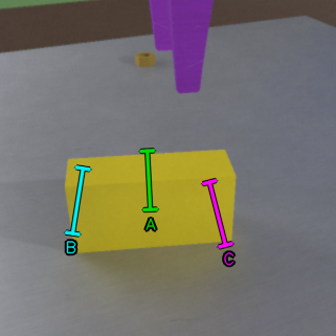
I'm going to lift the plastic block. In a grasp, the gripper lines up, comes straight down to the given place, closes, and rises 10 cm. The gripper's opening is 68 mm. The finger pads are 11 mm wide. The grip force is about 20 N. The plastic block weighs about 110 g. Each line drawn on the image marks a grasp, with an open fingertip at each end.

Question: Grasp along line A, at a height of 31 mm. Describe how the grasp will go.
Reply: It's held firmly, and lifts cleanly.
